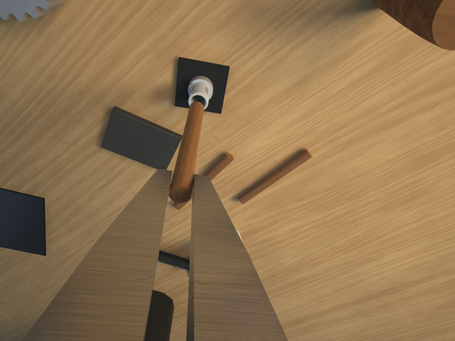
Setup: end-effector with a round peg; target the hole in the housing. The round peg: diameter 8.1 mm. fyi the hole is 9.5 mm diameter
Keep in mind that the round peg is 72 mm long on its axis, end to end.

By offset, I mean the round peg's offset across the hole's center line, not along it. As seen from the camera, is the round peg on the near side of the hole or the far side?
near
